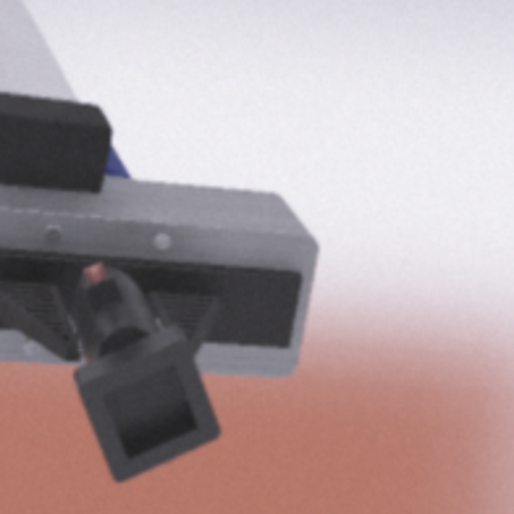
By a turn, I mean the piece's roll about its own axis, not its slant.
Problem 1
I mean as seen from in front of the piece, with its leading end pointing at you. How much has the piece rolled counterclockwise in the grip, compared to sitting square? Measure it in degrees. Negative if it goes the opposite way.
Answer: 30.0
